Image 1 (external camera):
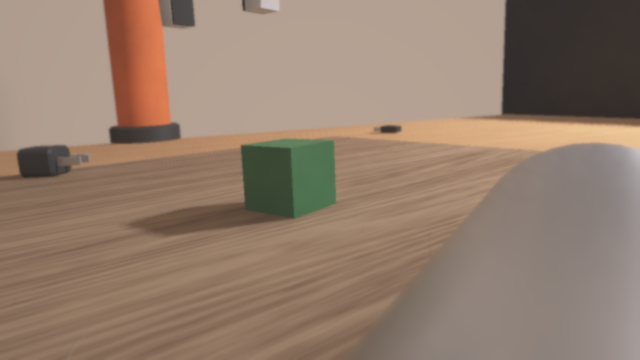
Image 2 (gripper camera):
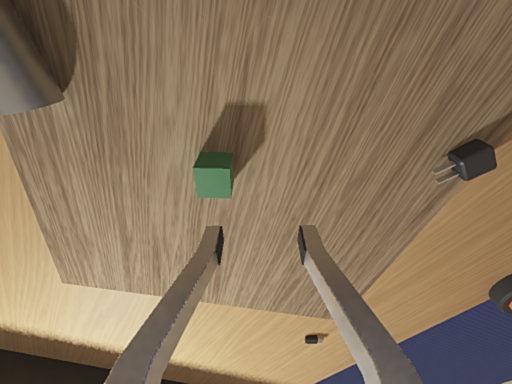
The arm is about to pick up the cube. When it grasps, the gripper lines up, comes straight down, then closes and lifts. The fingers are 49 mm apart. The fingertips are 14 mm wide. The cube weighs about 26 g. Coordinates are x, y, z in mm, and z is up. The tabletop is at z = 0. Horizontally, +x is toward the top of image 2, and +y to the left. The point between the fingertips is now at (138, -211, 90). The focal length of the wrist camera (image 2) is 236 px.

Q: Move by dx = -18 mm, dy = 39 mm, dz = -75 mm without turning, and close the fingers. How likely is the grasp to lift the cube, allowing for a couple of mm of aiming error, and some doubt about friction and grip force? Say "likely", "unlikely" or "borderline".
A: likely
